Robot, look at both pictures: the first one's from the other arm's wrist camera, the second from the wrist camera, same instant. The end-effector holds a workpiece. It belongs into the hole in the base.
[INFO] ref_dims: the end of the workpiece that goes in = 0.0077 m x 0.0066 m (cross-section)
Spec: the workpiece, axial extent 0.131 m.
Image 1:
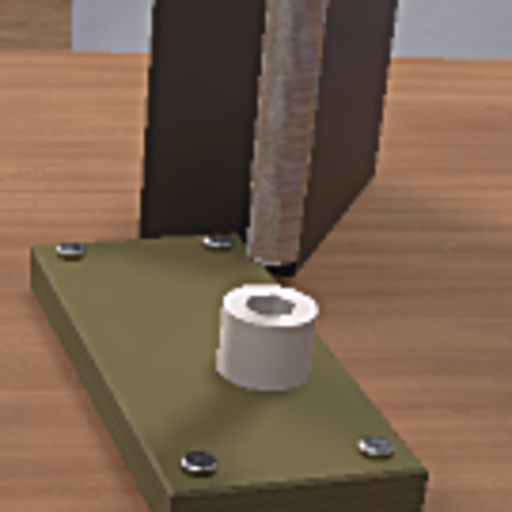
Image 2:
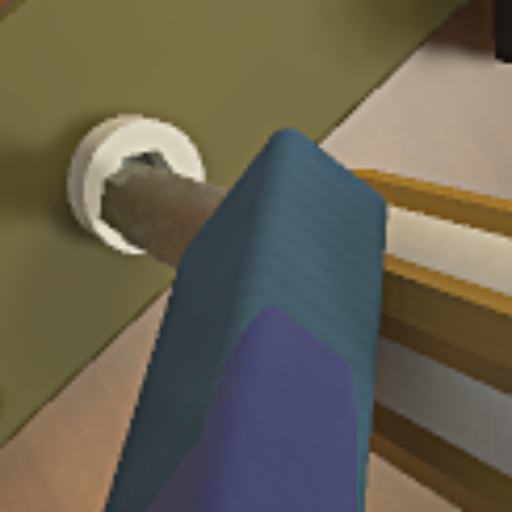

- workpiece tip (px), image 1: [272, 256]
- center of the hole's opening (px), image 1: [270, 305]
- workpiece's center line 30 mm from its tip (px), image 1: [293, 42]
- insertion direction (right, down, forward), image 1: [-0.07, 0.85, 0.52]
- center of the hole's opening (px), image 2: [144, 186]
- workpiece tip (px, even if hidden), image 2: [131, 200]
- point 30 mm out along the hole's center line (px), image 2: [209, 212]
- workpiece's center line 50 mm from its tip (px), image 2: [254, 252]
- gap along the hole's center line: 9.0 mm
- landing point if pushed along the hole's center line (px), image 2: [114, 192]
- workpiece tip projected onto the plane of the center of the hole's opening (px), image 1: [266, 315]

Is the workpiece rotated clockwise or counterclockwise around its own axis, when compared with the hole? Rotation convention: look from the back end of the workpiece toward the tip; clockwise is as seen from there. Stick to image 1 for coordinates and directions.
counterclockwise

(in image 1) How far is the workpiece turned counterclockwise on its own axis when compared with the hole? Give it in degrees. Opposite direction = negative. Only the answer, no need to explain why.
16

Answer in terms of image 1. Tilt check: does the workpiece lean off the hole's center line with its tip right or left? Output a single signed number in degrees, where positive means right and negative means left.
0

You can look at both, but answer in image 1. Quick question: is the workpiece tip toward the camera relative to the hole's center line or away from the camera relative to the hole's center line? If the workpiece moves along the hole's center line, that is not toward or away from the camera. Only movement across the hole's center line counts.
toward

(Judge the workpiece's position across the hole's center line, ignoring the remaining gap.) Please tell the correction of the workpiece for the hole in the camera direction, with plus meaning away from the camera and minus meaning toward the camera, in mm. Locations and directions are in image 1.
+3.3 mm

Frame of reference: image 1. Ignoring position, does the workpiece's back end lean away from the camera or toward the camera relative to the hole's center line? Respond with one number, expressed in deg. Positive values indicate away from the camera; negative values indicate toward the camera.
0
